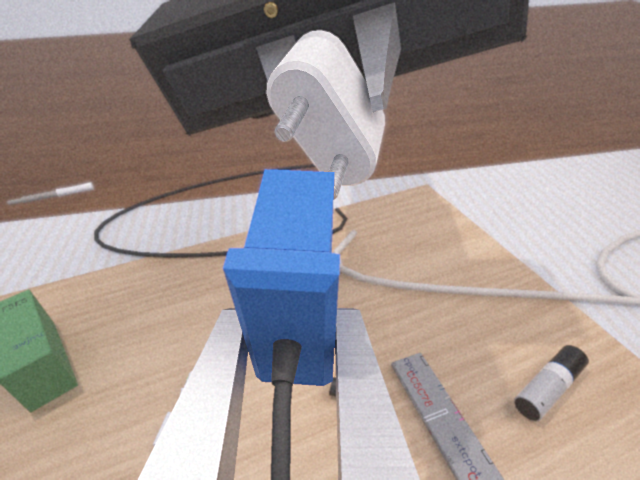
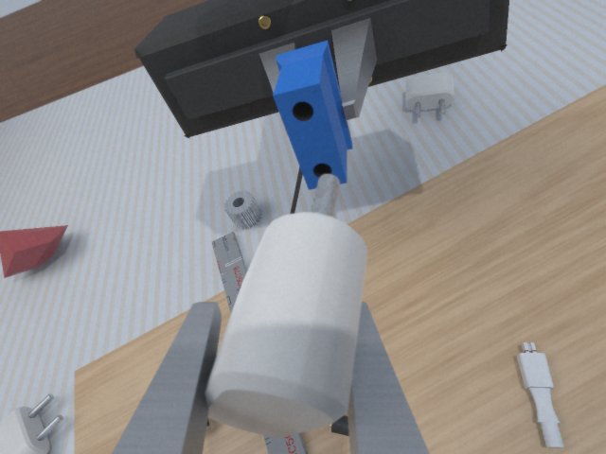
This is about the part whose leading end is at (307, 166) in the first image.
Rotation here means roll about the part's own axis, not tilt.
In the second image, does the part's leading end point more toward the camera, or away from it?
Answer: Away

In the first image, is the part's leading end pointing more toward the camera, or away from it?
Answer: Toward

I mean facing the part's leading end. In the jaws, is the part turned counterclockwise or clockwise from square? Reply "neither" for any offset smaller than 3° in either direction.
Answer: Counterclockwise

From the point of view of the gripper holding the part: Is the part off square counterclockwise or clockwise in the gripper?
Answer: Clockwise
